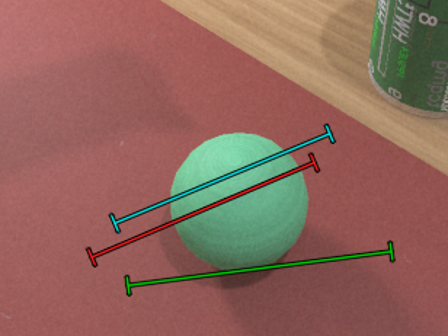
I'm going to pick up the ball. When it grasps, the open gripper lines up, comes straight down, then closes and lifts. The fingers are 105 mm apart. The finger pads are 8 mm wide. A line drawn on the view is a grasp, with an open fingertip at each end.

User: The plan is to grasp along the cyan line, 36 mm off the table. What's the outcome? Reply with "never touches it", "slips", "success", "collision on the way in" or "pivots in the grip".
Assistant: success
